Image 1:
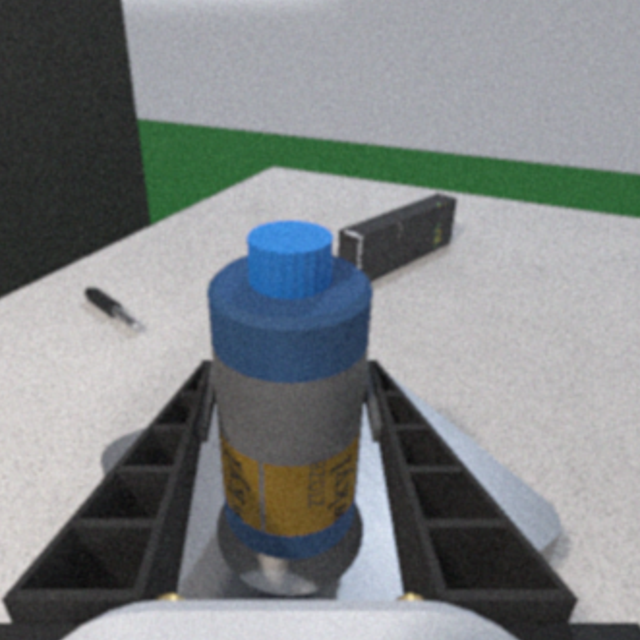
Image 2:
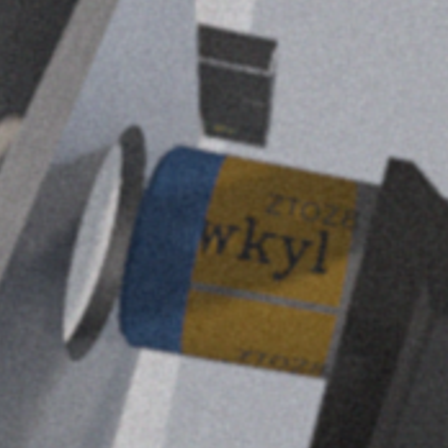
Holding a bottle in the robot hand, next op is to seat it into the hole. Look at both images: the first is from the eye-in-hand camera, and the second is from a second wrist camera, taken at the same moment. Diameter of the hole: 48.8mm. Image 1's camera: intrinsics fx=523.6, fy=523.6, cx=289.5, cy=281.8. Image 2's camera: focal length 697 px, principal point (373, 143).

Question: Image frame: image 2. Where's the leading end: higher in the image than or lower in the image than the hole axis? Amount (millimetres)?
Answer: 1.0 mm higher
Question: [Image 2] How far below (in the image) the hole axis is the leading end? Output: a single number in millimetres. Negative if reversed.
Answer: -1.0
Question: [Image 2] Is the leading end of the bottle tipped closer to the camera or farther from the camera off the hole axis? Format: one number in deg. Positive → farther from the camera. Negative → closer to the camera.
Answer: 0
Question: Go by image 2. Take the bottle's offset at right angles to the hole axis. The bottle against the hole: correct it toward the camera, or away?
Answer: toward the camera
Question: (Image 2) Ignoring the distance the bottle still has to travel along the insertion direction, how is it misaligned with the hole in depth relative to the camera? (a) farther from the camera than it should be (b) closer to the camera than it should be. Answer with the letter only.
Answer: a
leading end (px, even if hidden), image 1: (289, 503)
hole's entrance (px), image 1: (290, 522)
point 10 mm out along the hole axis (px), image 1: (290, 501)
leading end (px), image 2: (148, 241)
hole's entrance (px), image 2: (110, 239)
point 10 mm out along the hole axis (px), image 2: (159, 248)
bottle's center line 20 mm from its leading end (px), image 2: (243, 259)
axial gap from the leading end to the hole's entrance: 7.2 mm
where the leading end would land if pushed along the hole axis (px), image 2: (113, 235)
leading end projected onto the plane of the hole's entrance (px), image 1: (289, 518)
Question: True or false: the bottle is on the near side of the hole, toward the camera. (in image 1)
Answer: False
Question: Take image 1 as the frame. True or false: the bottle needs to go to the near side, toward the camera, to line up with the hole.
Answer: True
